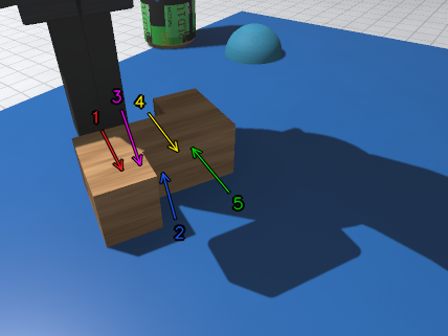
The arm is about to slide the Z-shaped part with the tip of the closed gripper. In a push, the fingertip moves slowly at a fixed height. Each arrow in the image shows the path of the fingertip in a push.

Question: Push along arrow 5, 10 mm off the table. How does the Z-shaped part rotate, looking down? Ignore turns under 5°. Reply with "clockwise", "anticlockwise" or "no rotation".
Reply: anticlockwise
